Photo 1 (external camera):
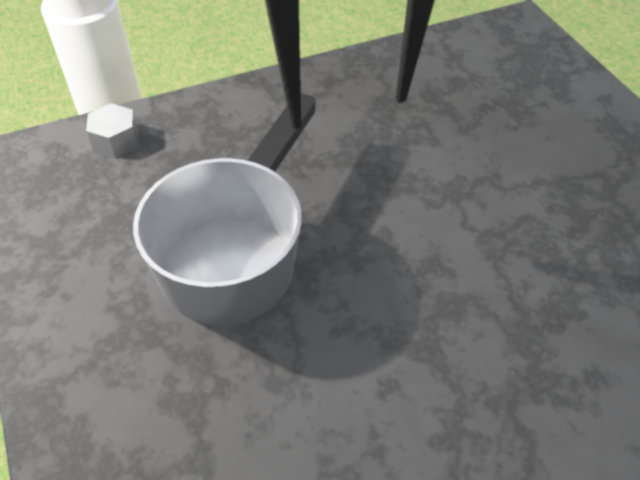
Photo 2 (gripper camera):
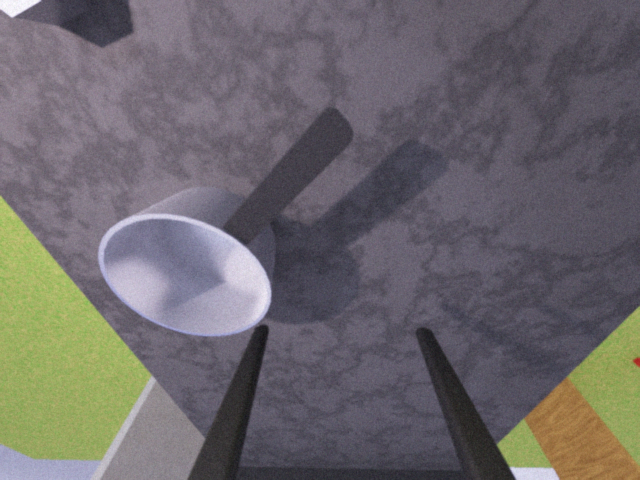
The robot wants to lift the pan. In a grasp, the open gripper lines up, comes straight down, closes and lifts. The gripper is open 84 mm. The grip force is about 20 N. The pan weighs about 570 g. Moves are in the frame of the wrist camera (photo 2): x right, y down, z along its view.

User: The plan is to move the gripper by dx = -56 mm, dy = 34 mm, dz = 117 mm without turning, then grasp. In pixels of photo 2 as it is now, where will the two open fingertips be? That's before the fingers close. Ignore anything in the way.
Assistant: (239, 320) and (318, 321)

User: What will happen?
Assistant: The fingers miss it, and close on air.

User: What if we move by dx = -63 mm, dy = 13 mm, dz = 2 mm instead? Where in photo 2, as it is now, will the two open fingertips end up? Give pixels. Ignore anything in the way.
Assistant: (161, 349) and (305, 351)

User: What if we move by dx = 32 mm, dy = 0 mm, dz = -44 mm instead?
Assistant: (326, 369) and (544, 374)

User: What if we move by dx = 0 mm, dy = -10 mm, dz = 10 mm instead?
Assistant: (272, 306) and (409, 308)

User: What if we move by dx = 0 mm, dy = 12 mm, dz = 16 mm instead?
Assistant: (274, 338) and (405, 340)
